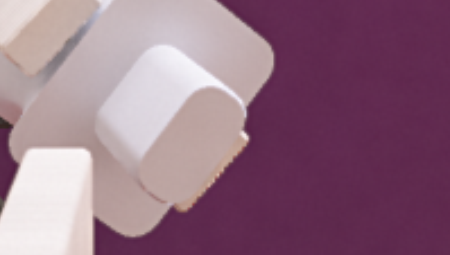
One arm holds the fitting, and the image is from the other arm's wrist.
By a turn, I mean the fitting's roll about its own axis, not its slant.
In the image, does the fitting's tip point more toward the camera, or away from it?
Toward
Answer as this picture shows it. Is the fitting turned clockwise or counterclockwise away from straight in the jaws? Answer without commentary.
Counterclockwise
